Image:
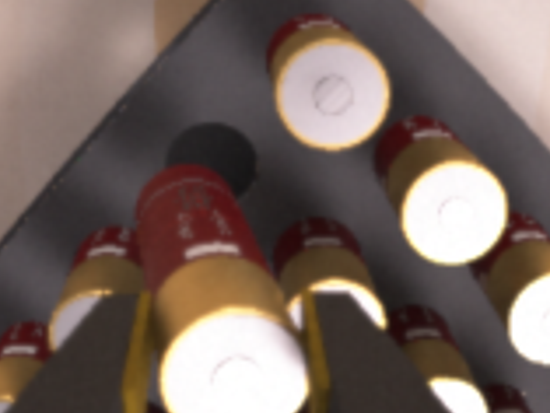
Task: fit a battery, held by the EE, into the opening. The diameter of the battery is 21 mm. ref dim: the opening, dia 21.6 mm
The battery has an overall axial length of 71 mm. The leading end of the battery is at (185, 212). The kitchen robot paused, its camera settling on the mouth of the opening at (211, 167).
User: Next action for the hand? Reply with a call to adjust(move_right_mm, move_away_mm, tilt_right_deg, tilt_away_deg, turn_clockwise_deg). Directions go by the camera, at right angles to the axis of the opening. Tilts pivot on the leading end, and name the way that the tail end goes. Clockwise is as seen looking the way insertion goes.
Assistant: adjust(4.9, -3.4, -8, 1, 0)
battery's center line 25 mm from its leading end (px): (199, 256)
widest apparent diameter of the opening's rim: 94 px
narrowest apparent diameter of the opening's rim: 88 px
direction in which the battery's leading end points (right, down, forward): [-0.12, -0.46, 0.88]
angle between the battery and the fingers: 8 degrees
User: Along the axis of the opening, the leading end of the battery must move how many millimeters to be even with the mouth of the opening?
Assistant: Unclear at this size: roughly 7 to 29 mm. A closer look would help.
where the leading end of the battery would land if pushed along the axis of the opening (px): (189, 179)
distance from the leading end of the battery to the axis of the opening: 5.9 mm
